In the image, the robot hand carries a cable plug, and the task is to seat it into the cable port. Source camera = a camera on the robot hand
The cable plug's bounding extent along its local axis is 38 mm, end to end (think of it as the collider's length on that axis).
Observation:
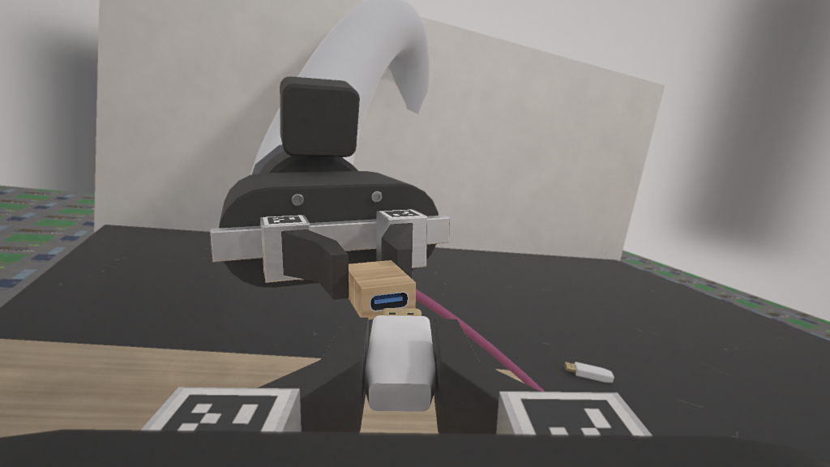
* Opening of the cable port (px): [389, 301]
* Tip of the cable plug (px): [401, 315]
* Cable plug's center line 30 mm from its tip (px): [400, 374]
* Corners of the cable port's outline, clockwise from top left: [370, 296], [407, 292], [407, 306], [370, 311]
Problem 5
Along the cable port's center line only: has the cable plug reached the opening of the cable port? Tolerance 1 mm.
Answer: No
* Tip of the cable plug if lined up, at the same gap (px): [401, 315]
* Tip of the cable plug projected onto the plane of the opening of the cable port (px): [389, 301]
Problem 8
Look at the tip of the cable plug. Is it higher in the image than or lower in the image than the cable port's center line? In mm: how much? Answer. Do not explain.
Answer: 0.0 mm
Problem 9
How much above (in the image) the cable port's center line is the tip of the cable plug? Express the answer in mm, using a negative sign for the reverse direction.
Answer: 0.0
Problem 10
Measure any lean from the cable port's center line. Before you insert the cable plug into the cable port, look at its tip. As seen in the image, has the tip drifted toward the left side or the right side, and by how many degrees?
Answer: The right side, 20 degrees
